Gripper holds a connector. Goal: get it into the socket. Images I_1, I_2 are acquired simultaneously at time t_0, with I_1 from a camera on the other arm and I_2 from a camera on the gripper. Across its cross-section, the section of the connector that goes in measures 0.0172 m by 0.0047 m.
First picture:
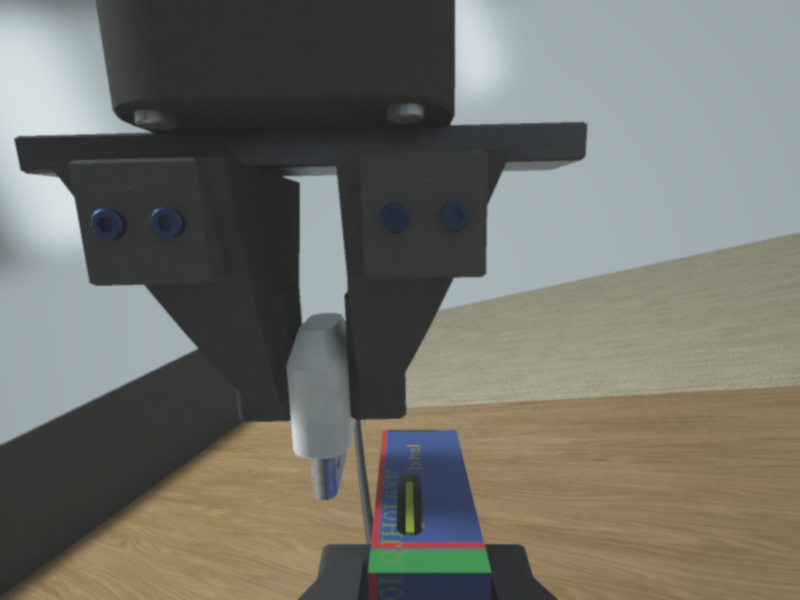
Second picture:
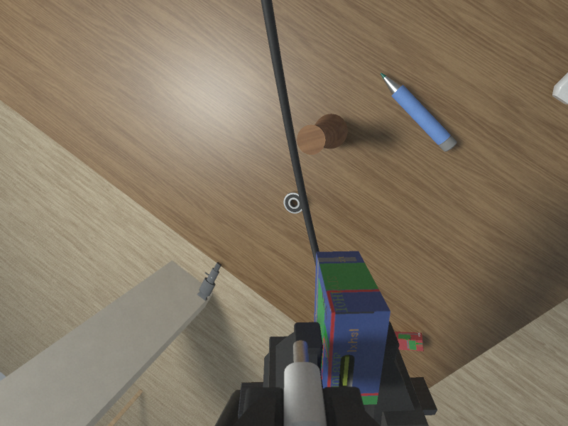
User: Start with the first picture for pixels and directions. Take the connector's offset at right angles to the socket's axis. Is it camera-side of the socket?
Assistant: No.
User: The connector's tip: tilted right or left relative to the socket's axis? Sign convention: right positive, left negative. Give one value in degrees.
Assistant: 1
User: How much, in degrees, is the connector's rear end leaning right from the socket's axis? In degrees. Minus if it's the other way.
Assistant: -1
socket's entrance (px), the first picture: (409, 501)
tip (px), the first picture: (331, 473)
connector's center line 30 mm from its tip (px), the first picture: (322, 336)
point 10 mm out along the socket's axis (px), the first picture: (409, 454)
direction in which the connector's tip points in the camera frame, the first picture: [0.02, 0.98, 0.20]
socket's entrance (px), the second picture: (346, 373)
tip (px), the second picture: (300, 359)
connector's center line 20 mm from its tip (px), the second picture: (303, 420)
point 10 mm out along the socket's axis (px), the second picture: (353, 401)
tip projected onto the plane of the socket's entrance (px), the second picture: (300, 358)
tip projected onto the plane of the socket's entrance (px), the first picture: (331, 475)
